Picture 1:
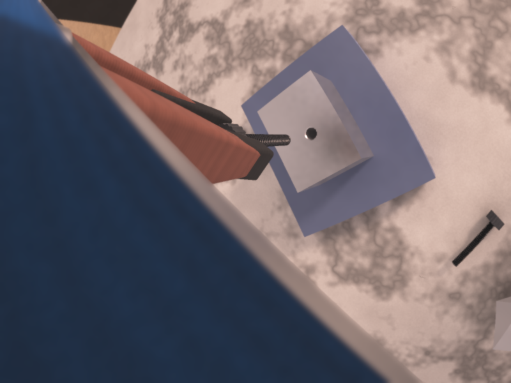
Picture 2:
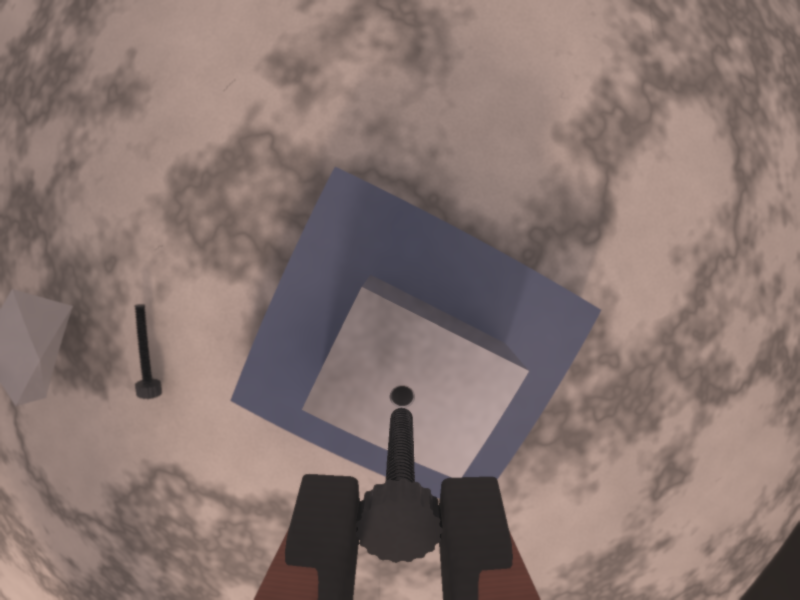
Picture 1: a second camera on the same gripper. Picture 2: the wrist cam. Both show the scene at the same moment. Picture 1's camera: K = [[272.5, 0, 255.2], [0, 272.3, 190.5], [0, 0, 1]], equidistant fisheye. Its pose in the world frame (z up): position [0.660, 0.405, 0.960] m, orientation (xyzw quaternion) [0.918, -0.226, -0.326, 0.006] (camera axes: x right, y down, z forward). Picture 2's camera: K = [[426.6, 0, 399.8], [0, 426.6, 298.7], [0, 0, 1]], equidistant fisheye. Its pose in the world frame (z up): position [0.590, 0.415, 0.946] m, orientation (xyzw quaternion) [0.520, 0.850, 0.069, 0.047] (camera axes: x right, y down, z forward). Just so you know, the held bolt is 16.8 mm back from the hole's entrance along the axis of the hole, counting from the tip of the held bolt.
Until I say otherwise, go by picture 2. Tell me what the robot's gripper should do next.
Move the held bolt 3 mm to the far side. Then slide it straight in.
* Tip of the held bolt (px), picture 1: (286, 140)
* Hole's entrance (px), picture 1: (310, 133)
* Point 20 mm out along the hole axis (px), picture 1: (285, 132)
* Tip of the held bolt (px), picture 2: (401, 417)
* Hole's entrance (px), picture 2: (402, 396)
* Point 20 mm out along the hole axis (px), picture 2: (401, 441)
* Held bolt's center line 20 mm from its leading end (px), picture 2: (400, 479)
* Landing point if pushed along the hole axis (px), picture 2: (402, 383)
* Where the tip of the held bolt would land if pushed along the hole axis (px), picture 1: (307, 140)
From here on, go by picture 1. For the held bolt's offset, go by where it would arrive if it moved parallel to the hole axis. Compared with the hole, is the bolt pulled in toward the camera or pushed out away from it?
Pushed out
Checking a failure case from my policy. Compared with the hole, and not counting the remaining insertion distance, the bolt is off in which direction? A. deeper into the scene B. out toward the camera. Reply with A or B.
A
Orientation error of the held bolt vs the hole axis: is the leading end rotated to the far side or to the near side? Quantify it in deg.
0°
